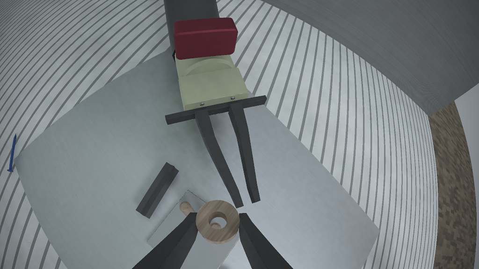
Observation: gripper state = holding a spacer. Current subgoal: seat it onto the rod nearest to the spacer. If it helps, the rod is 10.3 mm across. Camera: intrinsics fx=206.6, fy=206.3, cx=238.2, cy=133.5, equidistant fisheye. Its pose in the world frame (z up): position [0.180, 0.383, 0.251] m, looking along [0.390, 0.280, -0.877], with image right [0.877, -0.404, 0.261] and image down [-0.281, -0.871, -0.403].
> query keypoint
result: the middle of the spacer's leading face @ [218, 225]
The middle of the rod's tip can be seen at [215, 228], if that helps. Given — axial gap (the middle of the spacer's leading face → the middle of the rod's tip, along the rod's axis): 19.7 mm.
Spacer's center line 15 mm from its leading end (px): [217, 220]
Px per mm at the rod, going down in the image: 1.1
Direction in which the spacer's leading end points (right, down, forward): [-0.05, 0.60, 0.79]
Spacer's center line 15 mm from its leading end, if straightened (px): [218, 222]
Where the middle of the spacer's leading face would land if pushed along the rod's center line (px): [218, 227]
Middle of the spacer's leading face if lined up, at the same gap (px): [214, 225]

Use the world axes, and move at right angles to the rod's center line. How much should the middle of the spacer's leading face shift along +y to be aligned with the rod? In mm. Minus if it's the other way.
+0.6

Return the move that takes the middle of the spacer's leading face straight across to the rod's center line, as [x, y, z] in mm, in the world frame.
[-3.0, 0.6, -0.4]

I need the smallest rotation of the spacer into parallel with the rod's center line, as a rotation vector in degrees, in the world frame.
[6, -1, 1]
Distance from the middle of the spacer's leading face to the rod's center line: 3.1 mm
